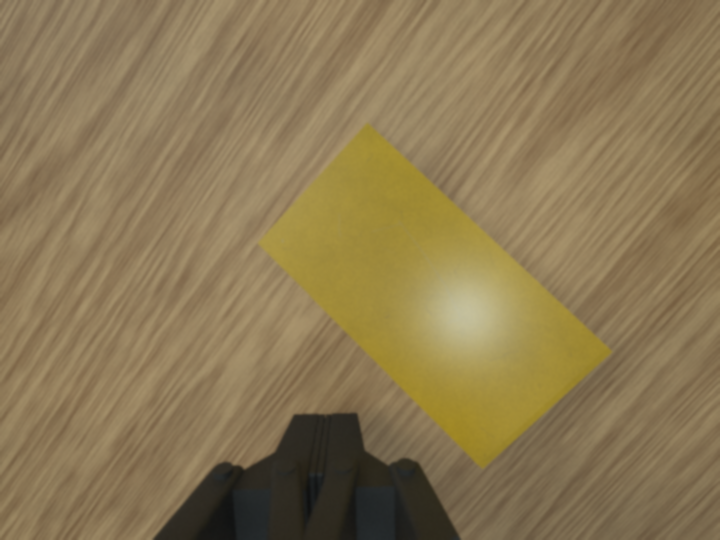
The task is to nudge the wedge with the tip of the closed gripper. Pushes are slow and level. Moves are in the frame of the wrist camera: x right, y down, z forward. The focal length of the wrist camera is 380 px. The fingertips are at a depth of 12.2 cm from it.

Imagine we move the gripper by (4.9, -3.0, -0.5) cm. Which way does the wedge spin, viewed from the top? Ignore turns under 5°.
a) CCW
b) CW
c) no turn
a
